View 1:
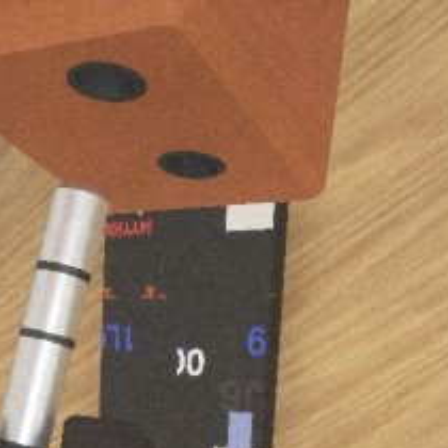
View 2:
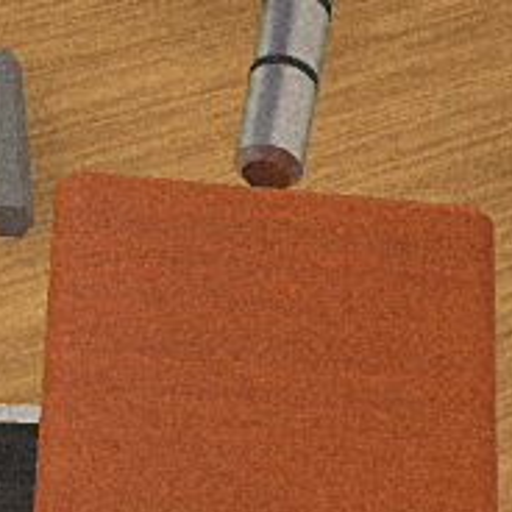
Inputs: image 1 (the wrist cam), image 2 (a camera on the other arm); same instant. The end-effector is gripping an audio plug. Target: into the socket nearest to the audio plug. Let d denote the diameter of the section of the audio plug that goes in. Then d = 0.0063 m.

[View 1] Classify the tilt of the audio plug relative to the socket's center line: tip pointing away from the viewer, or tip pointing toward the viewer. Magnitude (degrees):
5 degrees toward
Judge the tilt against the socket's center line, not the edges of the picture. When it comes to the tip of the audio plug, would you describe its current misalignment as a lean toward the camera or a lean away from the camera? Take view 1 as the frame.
Toward
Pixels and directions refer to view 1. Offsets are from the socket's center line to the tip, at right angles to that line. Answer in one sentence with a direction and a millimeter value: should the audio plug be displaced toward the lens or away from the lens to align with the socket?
It should be displaced 6.2 mm toward the lens.
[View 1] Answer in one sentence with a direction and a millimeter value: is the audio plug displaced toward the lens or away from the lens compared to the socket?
It is displaced 6.2 mm away from the lens.
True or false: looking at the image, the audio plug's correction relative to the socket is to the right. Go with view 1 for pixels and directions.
True
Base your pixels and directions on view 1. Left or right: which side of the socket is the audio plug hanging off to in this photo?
left
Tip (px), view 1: (83, 189)
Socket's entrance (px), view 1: (106, 82)
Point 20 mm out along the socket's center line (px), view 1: (81, 270)
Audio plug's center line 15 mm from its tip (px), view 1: (51, 321)
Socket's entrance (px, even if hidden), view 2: (219, 240)
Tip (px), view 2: (266, 176)
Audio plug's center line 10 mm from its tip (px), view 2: (284, 79)
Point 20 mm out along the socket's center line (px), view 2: (227, 27)
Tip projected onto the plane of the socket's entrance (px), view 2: (263, 273)
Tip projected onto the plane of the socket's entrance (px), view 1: (95, 107)
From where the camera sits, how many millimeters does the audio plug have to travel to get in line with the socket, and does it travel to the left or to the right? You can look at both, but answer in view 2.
3.8 mm, to the left
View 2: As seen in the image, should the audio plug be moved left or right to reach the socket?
Left
